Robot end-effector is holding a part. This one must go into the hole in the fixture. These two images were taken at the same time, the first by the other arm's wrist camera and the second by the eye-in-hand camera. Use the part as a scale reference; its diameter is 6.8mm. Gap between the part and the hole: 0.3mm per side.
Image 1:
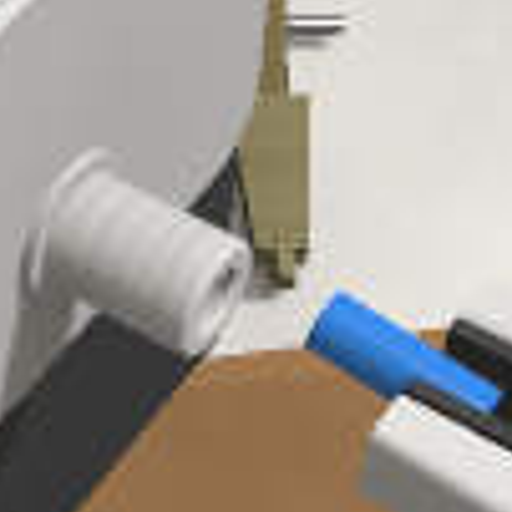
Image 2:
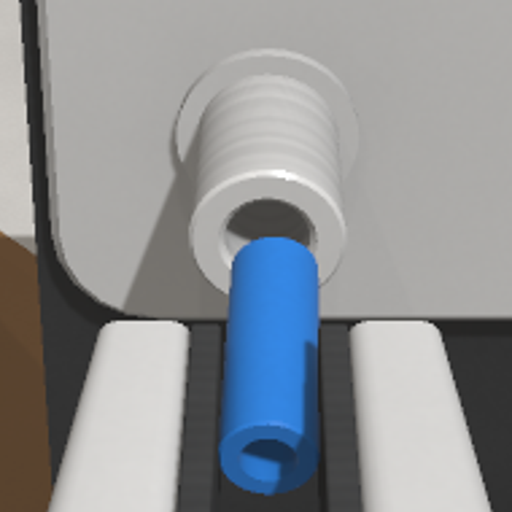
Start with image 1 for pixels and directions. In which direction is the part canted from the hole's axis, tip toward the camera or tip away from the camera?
Toward
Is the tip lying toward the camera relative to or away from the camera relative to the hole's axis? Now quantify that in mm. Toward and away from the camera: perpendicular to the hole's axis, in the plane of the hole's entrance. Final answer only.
Toward, 4 mm
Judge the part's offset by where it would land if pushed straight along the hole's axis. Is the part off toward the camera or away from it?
toward
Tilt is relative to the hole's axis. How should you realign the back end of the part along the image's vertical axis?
Tilt it up
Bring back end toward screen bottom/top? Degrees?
Toward screen top, 5°
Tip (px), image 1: [323, 319]
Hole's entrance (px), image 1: [218, 301]
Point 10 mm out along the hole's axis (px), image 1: [300, 344]
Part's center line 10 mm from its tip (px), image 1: [407, 372]
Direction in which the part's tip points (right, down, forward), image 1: [-0.80, -0.55, 0.26]
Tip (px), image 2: [274, 271]
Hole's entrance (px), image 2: [267, 241]
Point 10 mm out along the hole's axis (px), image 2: [267, 311]
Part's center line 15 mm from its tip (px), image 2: [269, 415]
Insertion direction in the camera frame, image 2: [0.00, -0.38, 0.93]
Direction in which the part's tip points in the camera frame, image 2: [0.03, -0.48, 0.88]
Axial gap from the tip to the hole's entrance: 12 mm
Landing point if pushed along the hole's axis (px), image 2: [274, 191]
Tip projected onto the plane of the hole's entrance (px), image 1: [224, 268]
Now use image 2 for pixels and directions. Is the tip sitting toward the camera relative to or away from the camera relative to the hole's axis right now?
Toward
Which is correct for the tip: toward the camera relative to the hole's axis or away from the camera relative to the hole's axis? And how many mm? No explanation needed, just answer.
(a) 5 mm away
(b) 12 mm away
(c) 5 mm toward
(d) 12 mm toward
c
